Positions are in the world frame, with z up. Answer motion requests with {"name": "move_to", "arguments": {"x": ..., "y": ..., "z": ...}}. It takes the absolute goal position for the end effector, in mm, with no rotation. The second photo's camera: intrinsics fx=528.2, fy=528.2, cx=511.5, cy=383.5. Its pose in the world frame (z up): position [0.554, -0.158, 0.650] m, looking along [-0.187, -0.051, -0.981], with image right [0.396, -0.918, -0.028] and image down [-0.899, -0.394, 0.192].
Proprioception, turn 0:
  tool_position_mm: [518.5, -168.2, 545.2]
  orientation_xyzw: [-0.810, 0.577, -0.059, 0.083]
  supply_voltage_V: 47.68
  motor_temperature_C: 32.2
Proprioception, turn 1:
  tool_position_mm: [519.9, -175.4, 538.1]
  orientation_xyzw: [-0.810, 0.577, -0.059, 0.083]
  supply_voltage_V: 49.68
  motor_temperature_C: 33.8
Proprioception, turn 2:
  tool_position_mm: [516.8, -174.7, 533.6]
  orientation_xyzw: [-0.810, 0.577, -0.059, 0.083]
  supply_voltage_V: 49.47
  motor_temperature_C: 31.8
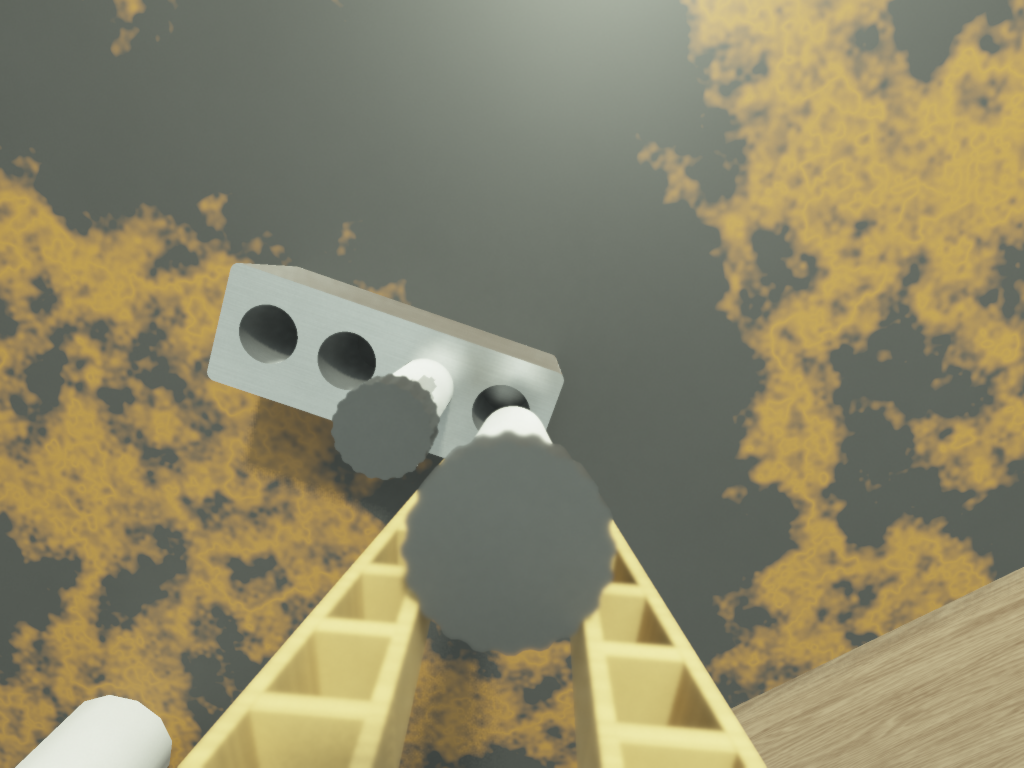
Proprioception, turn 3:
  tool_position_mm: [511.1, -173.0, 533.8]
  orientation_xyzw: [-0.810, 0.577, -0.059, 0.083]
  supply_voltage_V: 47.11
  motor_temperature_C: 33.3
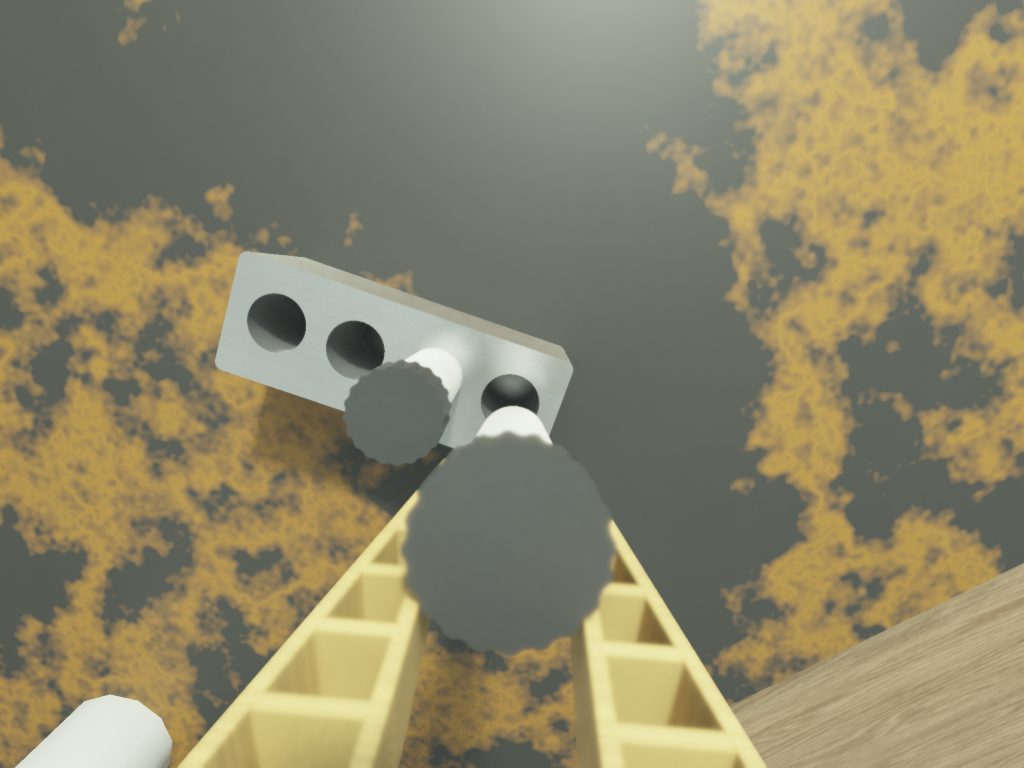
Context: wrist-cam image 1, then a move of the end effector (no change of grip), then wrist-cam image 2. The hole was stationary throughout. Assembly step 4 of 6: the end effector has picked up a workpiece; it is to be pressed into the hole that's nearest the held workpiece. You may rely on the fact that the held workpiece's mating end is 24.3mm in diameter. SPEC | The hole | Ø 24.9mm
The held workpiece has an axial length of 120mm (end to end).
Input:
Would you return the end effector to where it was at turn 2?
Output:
{"name": "move_to", "arguments": {"x": 516.8, "y": -174.7, "z": 533.6}}
